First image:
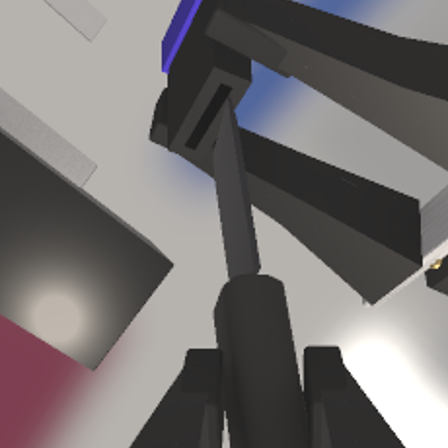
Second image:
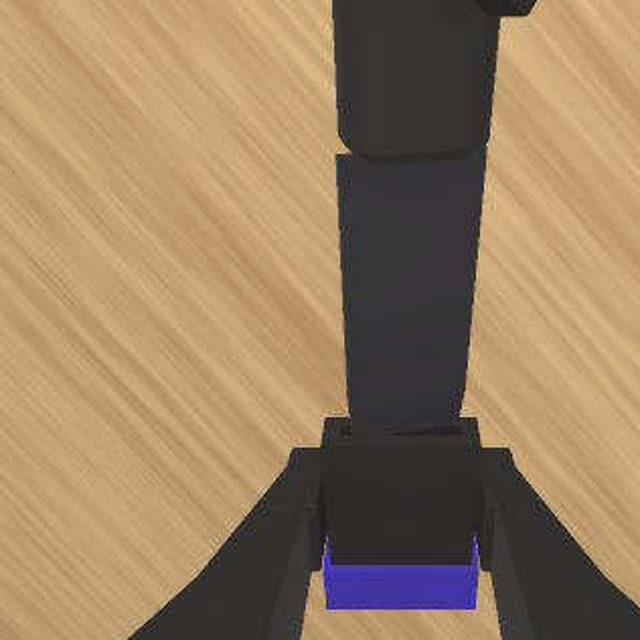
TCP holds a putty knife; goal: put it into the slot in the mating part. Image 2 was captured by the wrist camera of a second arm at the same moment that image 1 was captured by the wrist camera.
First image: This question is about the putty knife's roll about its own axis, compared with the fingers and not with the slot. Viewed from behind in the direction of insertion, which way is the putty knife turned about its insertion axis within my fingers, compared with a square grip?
Clockwise
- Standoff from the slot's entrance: 2 mm
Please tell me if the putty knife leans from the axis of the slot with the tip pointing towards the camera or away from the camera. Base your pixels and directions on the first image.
Towards
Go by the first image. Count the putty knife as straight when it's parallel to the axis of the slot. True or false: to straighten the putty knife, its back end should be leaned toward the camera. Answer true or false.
true
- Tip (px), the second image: (406, 430)
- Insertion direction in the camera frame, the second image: [0.00, 0.80, 0.60]
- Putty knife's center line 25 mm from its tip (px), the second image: (408, 312)
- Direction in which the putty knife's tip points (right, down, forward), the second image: [-0.01, 0.74, 0.68]
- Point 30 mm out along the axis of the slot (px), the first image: (209, 210)
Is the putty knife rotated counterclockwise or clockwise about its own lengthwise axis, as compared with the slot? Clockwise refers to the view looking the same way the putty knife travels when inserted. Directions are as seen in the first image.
Counterclockwise
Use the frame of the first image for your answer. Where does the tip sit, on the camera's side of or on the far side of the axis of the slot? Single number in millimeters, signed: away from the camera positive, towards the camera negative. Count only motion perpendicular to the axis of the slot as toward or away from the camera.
1
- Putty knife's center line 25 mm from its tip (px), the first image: (233, 205)
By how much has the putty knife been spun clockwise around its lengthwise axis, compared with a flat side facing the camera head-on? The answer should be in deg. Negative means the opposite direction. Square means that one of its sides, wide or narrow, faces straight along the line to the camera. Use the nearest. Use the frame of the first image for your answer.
17
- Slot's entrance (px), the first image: (207, 118)
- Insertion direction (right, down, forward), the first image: [-0.04, -0.92, 0.40]
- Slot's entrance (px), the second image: (401, 430)
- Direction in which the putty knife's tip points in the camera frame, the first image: [-0.13, -0.92, 0.36]
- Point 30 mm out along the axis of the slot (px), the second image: (401, 282)
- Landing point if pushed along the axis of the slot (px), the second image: (406, 441)
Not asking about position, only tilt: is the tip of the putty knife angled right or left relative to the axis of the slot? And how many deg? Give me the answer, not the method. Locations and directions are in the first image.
5 deg left
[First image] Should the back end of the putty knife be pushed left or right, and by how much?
Left, 5°
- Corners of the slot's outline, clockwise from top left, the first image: (221, 83), (233, 87), (195, 150), (183, 146)
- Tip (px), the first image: (221, 127)
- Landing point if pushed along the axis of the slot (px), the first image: (221, 120)
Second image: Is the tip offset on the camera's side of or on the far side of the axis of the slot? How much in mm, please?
4 mm to the camera's side
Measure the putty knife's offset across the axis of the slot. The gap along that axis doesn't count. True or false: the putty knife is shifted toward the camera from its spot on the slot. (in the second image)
True
